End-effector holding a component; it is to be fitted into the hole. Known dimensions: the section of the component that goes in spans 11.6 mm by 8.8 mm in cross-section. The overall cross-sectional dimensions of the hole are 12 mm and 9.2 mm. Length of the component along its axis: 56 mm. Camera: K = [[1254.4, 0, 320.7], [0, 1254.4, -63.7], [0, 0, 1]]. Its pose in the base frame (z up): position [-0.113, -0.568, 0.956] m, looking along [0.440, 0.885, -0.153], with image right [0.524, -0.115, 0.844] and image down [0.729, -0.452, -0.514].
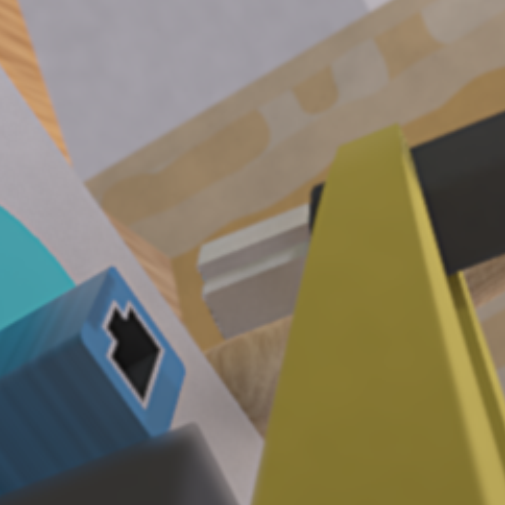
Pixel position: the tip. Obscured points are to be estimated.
[216, 293]
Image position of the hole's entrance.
[136, 353]
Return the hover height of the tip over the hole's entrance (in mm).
12 mm
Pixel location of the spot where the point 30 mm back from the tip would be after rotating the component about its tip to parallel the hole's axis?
[424, 175]
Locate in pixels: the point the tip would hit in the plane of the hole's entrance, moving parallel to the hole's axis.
[137, 338]
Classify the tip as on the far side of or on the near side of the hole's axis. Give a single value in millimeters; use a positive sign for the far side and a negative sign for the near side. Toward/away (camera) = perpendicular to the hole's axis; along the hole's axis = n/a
2
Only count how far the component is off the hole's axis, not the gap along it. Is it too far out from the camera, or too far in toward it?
Too far out from the camera, 2 mm.
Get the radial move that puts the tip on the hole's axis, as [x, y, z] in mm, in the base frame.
[-0.1, -2.6, 0.0]
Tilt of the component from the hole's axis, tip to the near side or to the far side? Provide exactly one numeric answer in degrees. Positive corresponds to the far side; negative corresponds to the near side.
-5
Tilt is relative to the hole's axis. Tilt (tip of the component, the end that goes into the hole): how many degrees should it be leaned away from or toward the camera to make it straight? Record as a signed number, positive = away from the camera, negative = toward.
5°
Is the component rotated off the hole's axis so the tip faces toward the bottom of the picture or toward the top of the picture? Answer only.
up
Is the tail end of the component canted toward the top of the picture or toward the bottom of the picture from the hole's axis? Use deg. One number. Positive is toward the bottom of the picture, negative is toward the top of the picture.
8
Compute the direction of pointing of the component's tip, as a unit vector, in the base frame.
[-0.16, 0.02, -0.99]
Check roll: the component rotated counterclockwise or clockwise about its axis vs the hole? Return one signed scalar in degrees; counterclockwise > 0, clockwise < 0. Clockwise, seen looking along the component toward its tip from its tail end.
3
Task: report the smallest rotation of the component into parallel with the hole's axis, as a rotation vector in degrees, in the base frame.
[-1, -9, 0]
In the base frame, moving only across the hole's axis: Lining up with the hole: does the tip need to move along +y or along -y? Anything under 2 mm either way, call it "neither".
-y
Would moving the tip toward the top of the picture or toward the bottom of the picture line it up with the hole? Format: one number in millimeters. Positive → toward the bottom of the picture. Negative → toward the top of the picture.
2
